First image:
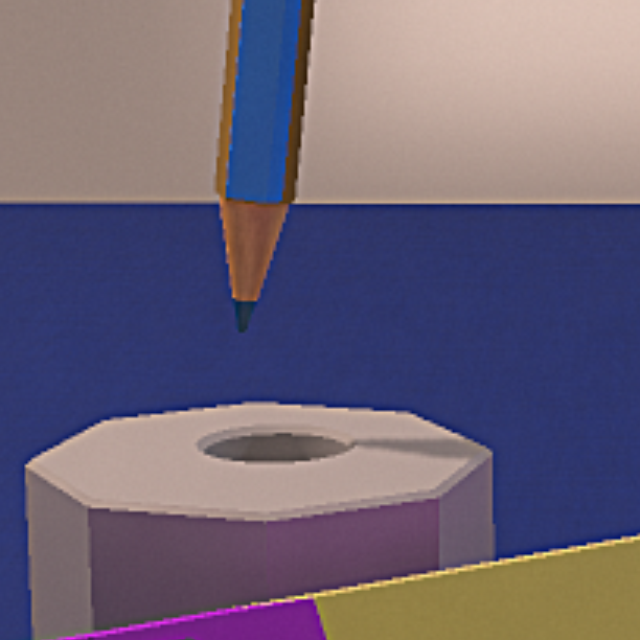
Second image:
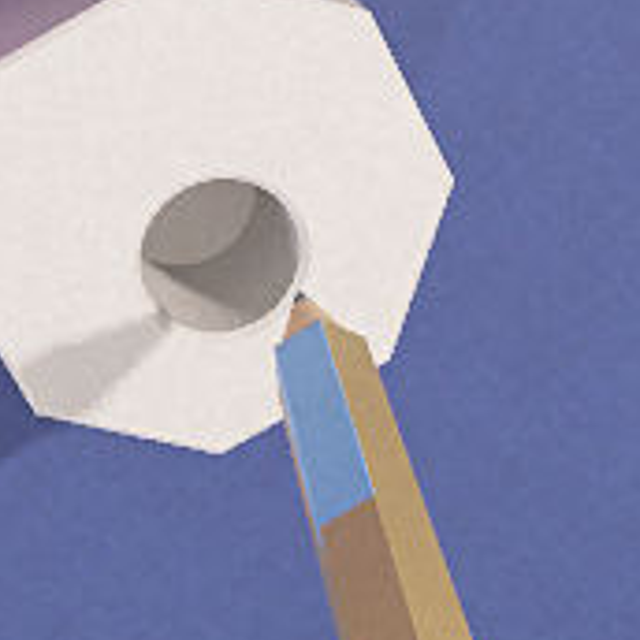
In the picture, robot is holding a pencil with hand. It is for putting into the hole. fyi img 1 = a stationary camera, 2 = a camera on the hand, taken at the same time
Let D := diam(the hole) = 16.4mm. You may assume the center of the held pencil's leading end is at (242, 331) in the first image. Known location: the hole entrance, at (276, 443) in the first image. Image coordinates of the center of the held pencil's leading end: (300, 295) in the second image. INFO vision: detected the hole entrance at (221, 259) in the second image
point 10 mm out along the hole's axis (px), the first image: (274, 356)
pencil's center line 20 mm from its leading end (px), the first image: (258, 158)
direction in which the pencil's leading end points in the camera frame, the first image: [-0.11, 0.95, 0.29]
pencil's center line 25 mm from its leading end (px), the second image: (335, 413)
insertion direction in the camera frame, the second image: [-0.13, -0.34, 0.93]
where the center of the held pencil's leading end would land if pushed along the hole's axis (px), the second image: (271, 253)
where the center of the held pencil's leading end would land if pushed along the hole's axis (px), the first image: (244, 436)
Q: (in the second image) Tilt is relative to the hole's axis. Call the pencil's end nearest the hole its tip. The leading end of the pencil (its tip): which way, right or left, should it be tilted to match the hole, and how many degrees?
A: Left, 7°
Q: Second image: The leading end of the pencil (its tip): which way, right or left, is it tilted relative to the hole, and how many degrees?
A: Right, 7°
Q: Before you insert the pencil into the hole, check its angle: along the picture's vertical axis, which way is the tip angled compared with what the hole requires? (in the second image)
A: Up
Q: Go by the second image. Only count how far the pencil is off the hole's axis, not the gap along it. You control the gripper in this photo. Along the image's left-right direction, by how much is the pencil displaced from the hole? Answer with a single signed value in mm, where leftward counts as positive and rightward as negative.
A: -5.1 mm
